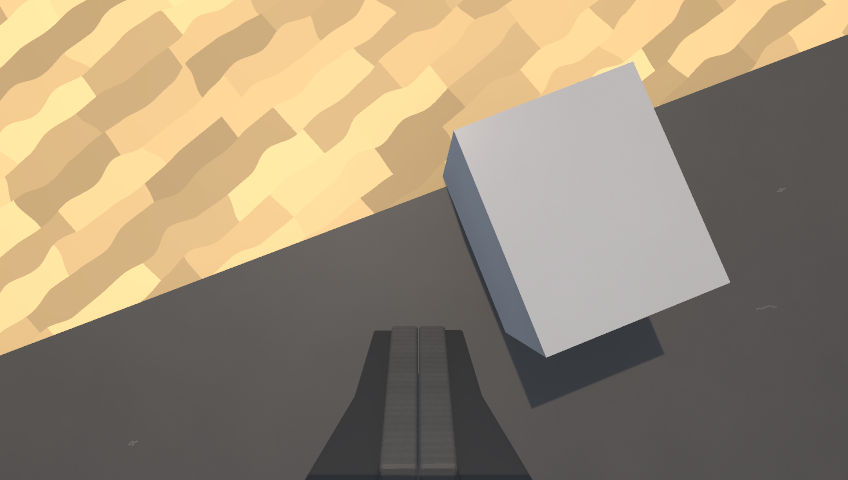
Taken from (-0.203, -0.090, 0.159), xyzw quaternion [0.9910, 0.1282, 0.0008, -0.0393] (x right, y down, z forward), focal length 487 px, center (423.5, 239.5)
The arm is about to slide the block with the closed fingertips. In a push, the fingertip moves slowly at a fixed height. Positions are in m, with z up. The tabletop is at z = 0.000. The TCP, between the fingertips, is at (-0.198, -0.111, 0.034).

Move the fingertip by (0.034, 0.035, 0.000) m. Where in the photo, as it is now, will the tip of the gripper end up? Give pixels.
(580, 265)

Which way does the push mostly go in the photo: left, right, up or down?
right

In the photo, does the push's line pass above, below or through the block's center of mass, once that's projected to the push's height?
Below it

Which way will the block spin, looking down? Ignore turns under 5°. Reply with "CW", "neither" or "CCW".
CCW
